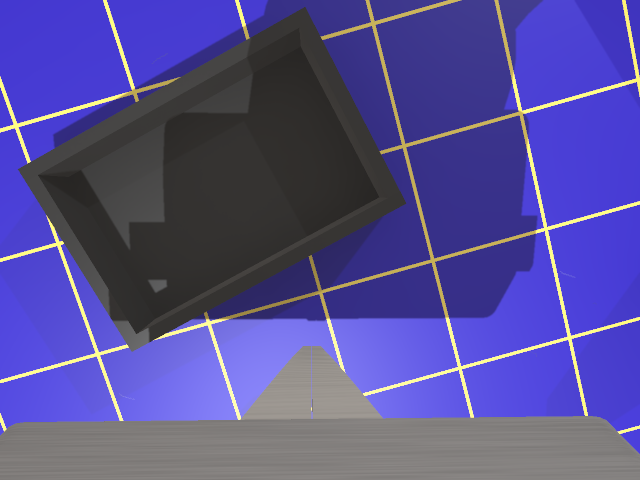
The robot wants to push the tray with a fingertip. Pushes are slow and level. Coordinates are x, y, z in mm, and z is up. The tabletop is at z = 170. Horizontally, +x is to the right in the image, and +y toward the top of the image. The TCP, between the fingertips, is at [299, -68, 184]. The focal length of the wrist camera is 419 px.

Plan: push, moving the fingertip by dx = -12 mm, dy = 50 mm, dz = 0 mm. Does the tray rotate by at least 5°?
Yes
